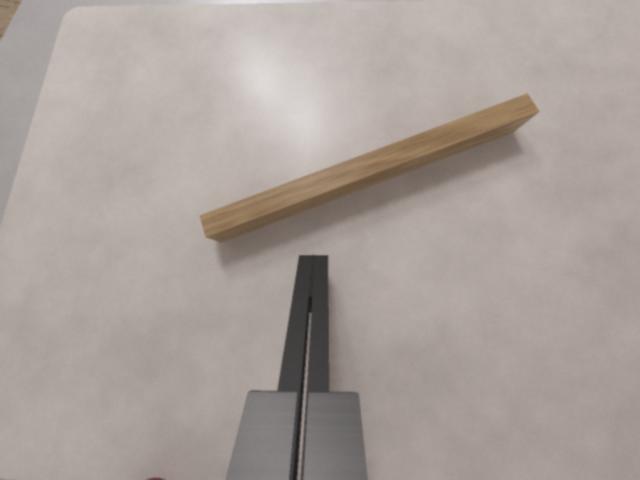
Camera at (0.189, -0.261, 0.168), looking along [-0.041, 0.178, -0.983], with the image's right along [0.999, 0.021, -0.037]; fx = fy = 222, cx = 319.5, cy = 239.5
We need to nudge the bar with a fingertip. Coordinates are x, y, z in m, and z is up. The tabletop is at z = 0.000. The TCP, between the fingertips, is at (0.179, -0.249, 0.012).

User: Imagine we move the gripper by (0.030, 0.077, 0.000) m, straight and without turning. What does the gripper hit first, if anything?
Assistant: The bar

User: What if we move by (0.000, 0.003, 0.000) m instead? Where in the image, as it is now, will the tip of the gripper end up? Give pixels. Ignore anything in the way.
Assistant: (314, 258)

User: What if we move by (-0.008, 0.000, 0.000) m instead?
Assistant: (302, 262)
